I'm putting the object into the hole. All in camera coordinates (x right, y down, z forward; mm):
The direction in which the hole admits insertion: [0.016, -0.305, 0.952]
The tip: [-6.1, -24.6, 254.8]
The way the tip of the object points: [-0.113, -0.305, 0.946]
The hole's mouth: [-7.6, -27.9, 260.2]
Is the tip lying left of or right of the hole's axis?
Right

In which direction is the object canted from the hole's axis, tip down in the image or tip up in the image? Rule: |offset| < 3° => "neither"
neither

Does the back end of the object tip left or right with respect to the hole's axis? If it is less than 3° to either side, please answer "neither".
Right

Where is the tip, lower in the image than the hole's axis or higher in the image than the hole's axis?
Lower
